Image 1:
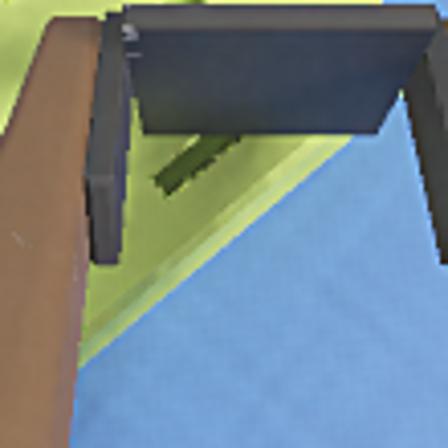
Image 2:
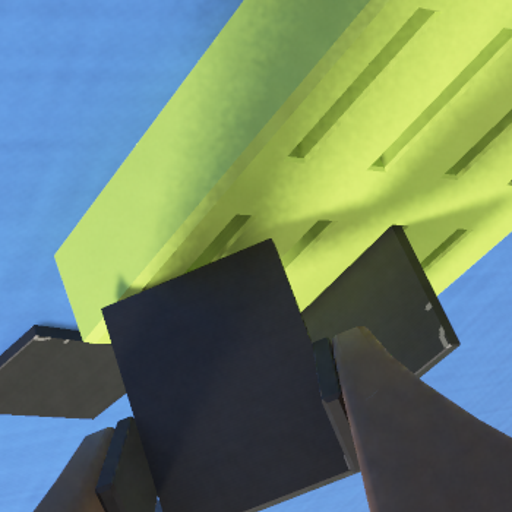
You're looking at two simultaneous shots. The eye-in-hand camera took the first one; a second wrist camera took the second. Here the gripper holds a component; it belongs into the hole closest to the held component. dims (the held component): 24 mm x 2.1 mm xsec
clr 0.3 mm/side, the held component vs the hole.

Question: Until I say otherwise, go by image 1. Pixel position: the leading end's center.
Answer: (259, 126)
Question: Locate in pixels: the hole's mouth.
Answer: (251, 110)
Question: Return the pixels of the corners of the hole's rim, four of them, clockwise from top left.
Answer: (152, 176), (331, 27), (348, 45), (168, 195)
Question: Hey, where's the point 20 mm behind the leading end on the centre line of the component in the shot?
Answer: (270, 65)
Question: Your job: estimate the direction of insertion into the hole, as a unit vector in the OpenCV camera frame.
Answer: [0.05, 0.23, 0.97]
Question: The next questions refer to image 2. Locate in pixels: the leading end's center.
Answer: (187, 275)
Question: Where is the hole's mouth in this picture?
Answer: (195, 273)
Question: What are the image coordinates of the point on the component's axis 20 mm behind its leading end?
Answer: (235, 415)
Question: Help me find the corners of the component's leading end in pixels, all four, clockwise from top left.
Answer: (100, 307), (271, 236), (274, 242), (106, 312)
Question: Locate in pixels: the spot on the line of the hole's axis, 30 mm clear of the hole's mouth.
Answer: (278, 478)
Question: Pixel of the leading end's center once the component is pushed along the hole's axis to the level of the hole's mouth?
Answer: (185, 270)
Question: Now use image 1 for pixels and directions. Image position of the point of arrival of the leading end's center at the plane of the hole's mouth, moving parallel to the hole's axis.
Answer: (259, 128)
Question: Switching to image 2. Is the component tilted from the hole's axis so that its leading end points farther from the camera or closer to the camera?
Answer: closer
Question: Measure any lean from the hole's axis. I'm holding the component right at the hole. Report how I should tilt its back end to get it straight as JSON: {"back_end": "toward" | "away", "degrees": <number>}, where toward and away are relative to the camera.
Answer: {"back_end": "toward", "degrees": 3}
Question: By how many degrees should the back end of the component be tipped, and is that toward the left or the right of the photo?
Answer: 3°, toward the right.
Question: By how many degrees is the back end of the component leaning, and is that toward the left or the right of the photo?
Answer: 3°, toward the left.
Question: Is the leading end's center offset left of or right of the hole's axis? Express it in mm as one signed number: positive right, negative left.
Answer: -1.1
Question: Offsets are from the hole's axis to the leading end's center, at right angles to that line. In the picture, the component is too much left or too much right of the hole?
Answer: Too much left
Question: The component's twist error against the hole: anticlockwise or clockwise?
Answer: The twist error is clockwise.
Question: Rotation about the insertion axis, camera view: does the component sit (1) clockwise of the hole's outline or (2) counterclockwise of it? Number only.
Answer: 1
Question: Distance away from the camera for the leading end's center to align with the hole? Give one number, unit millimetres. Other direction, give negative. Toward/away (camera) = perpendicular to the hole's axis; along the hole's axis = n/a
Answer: 1.8
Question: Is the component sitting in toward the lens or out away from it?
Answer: in
